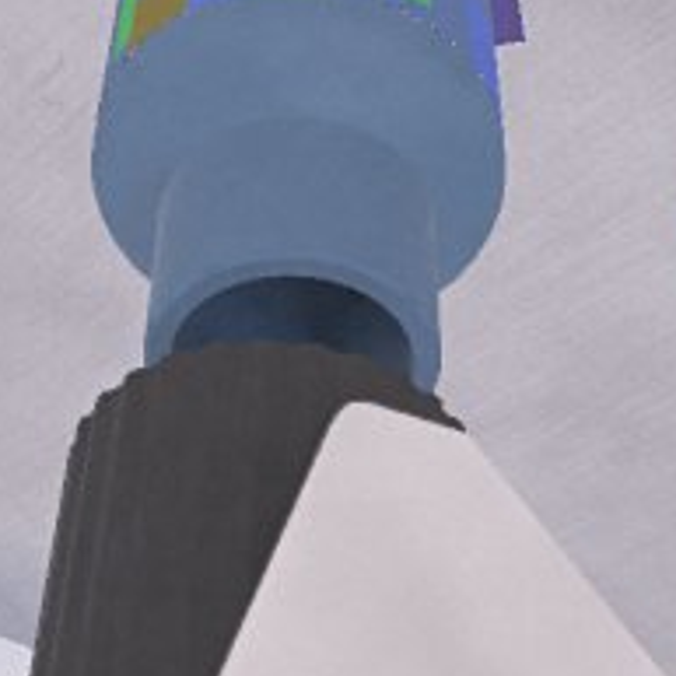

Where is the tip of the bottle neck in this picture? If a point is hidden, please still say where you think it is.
(292, 365)

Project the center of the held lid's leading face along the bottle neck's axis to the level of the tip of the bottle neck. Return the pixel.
(282, 306)

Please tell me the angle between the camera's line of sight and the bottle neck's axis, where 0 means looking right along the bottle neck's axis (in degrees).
46

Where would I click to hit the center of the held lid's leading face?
(274, 481)

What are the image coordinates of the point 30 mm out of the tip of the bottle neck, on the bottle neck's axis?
(281, 670)

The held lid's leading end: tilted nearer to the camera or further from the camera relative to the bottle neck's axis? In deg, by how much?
2° nearer

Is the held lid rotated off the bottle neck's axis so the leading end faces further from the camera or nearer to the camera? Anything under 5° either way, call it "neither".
neither

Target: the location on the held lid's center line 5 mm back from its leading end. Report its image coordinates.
(271, 536)

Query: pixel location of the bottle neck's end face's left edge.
(148, 360)

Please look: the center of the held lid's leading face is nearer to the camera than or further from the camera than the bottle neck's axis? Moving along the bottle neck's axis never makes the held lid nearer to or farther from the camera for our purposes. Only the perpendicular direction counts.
Nearer

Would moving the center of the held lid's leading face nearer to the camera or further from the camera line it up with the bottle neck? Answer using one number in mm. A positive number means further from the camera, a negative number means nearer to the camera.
+7

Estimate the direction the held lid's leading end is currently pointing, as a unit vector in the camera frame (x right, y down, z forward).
[0.02, -0.72, 0.70]

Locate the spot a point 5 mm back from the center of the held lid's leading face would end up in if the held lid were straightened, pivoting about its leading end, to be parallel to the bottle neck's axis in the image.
(272, 535)
